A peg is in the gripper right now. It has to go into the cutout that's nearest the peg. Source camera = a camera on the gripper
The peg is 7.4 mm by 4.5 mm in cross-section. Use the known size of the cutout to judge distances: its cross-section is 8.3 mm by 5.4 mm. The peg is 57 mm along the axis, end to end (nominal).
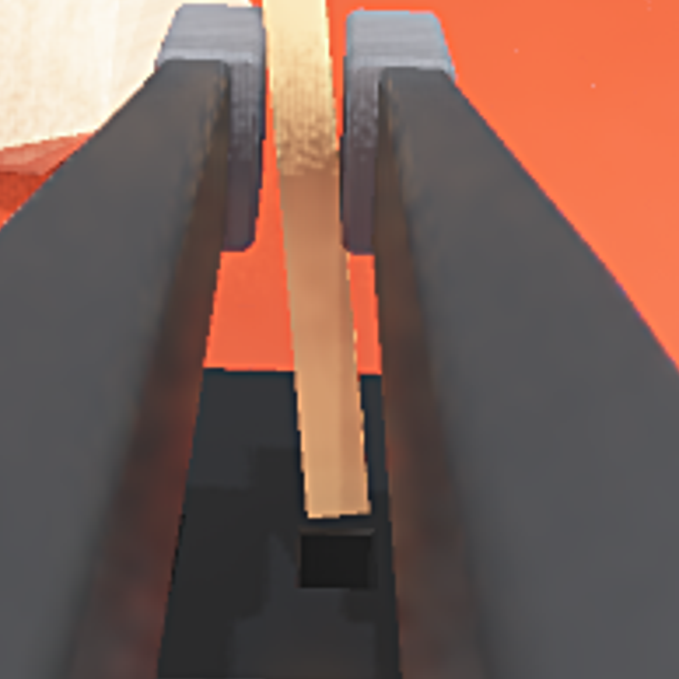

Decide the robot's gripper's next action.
Swing the peg's rear end 7 deg right and 5 deg towards the camera, pivoting on its tip. Move the peg 2 mm away from the camera. Then slide it straight in.

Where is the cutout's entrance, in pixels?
(336, 557)

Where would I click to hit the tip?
(338, 496)

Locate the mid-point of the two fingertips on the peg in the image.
(304, 94)

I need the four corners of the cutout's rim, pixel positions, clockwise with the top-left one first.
(301, 529), (371, 531), (373, 586), (299, 584)

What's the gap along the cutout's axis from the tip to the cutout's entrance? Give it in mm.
6 mm

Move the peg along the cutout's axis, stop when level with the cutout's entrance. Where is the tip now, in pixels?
(334, 568)

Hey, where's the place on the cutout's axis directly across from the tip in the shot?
(339, 486)

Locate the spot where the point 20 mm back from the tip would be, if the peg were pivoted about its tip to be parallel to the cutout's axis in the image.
(349, 235)
